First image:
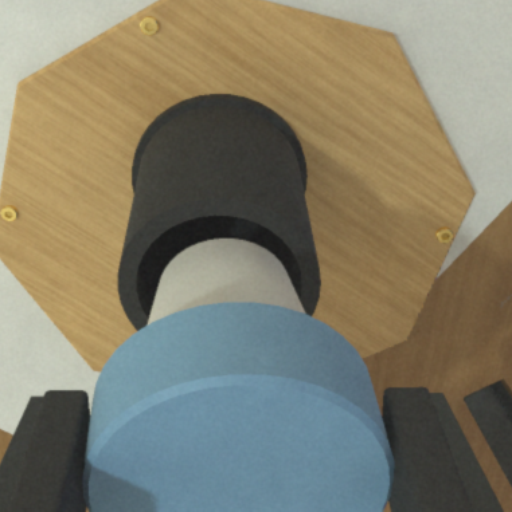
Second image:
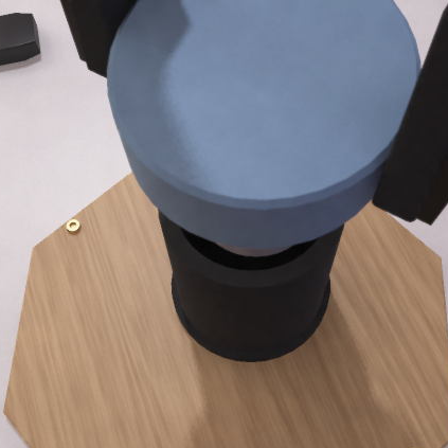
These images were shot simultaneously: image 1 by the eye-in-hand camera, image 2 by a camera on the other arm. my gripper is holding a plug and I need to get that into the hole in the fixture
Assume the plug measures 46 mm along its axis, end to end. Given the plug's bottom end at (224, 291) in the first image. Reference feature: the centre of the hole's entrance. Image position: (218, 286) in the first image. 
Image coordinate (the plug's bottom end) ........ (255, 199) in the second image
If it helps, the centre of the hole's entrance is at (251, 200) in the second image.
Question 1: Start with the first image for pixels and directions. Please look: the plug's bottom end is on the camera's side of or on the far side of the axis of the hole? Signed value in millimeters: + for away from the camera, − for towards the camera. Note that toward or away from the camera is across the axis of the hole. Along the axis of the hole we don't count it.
0
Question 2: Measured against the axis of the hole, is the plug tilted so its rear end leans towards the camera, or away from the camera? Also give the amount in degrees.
4 deg away
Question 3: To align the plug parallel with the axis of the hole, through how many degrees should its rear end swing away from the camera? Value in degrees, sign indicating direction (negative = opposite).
-4
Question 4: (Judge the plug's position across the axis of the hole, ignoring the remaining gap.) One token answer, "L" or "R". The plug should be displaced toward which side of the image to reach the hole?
L
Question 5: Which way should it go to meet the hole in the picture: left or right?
Left
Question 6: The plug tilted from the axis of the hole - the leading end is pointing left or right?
left
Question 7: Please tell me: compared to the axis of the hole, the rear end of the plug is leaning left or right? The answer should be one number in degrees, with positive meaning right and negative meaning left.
3
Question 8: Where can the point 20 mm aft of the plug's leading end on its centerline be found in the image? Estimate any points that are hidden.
(229, 364)
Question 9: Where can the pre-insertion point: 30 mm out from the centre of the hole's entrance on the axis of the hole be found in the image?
(218, 393)
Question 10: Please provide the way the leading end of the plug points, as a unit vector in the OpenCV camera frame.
[-0.02, -0.47, 0.88]
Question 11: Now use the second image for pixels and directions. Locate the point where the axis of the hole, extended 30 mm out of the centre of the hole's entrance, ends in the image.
(253, 114)
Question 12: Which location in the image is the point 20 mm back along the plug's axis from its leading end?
(257, 152)
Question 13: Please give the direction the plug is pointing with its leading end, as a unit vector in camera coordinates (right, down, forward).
[0.06, 0.32, 0.95]
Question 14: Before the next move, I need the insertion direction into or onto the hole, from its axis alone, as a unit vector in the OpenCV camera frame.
[0.06, 0.39, 0.92]
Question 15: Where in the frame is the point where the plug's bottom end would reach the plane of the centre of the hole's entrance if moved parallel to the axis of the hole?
(255, 203)
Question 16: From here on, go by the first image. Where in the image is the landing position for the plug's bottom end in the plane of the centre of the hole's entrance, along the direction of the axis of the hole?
(224, 287)
